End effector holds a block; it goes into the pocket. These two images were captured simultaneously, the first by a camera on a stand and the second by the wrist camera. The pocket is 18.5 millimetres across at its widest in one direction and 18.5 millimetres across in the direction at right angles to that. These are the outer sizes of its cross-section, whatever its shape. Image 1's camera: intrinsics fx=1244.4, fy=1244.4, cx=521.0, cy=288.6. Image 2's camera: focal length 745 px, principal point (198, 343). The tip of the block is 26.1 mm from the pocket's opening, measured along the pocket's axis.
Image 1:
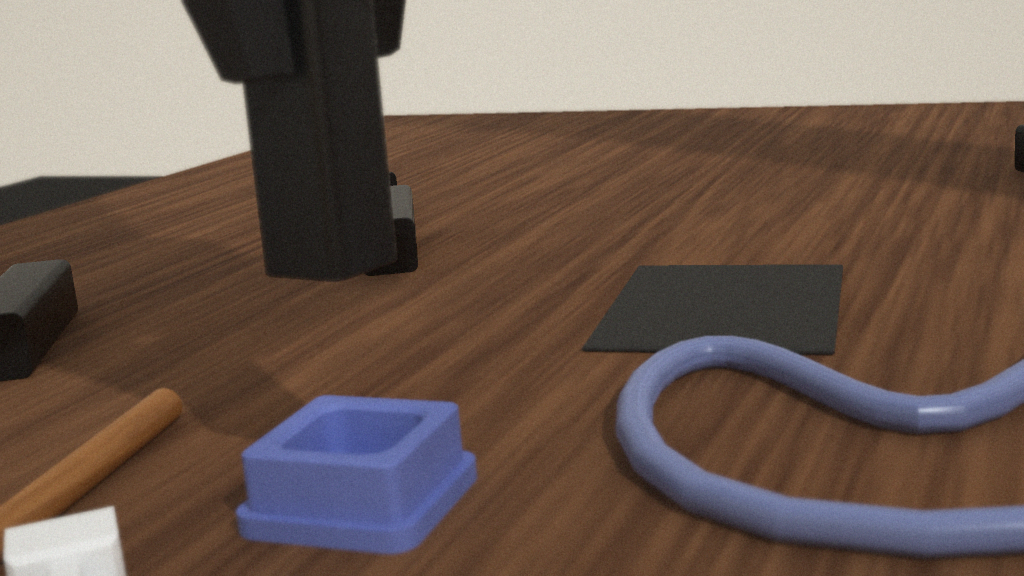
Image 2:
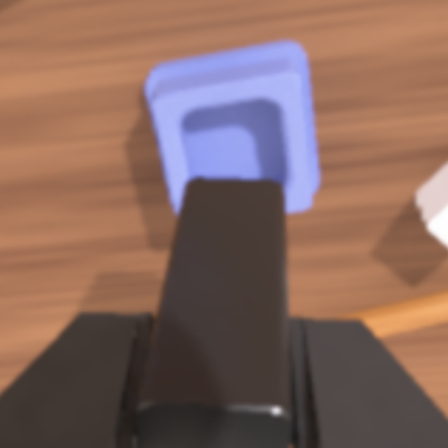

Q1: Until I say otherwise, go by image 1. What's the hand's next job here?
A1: Roll the block 11 deg anticlockwise, as seen from its rear end. Then guide it straight in.
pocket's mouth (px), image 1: (353, 427)
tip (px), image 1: (332, 268)
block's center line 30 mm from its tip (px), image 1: (310, 70)
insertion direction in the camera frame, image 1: [0.08, 0.96, 0.26]
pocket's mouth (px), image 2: (234, 155)
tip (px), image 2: (233, 223)
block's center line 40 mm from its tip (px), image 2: (218, 388)
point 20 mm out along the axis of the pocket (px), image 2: (233, 203)
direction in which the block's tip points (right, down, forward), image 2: [0.08, -0.60, 0.80]
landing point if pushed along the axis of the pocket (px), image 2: (234, 157)
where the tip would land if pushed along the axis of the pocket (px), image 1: (351, 427)
